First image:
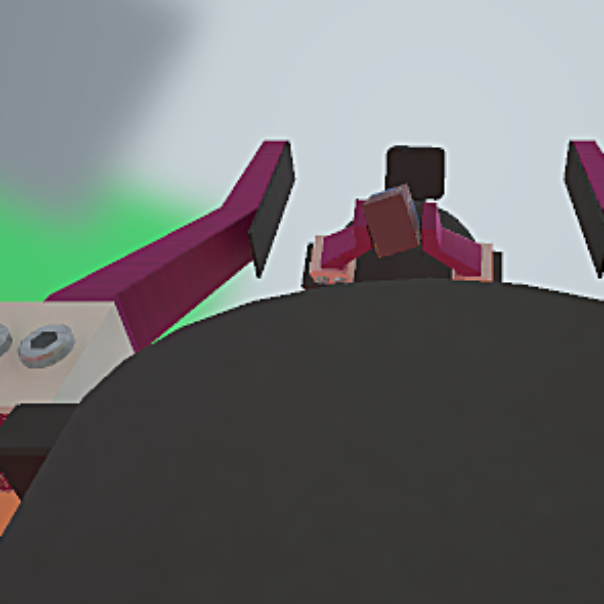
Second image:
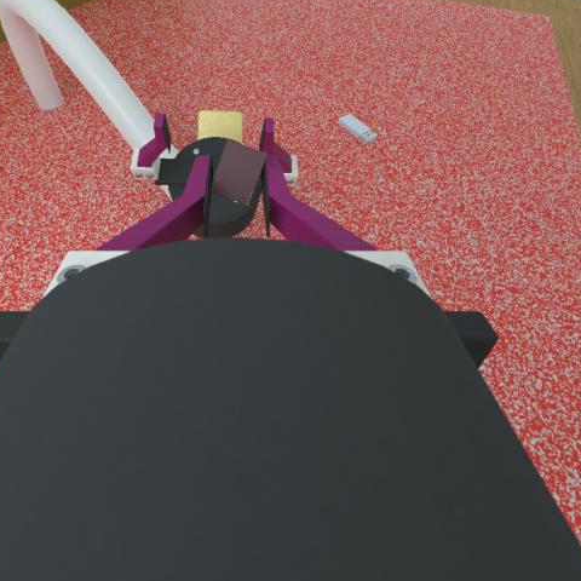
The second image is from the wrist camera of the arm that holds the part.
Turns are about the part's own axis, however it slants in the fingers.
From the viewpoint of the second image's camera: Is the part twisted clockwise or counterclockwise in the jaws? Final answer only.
Clockwise
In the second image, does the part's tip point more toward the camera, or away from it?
Away
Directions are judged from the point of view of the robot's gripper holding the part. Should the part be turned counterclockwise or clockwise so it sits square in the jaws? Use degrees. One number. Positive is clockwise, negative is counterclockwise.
-20
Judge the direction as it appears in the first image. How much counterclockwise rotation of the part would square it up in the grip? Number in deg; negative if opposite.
-20
